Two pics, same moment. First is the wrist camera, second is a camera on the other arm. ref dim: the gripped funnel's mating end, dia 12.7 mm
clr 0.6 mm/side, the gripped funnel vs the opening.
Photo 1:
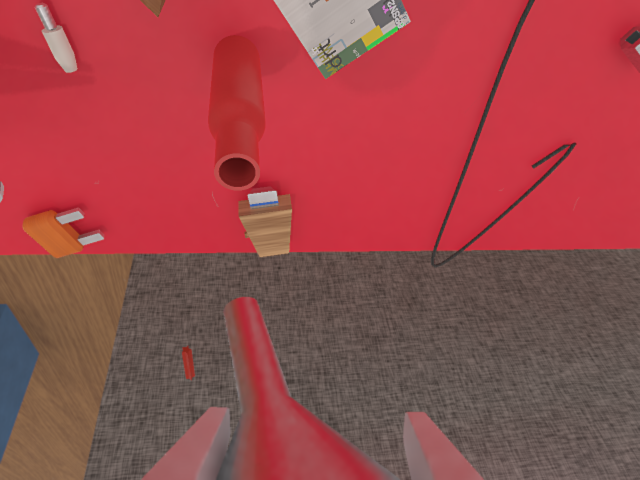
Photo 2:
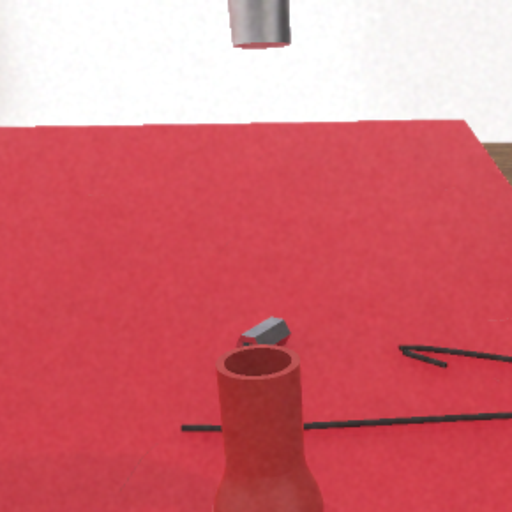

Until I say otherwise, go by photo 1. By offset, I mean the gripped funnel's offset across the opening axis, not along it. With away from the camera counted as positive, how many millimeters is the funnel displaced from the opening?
4.5 mm
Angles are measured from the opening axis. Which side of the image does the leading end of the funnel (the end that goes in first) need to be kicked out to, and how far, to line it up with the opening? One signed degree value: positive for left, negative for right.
-11°
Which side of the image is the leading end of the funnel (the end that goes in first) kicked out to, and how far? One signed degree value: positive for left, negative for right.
11°
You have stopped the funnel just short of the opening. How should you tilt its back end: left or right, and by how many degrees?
Left, 11°
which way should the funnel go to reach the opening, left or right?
left
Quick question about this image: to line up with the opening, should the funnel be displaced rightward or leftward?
It should be displaced leftward.
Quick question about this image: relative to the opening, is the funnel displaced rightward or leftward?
It's displaced rightward.
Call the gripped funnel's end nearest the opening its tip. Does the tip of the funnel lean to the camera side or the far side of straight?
It leans to the far side, by 2°.
